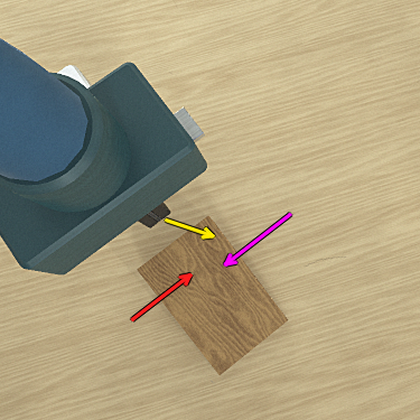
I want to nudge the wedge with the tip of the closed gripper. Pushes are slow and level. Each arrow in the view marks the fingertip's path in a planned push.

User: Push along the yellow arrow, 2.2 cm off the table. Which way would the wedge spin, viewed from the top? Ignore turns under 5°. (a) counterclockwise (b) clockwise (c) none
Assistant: b

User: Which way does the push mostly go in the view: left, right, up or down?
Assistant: right

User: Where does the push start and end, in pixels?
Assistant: From [166, 220] to [212, 235]
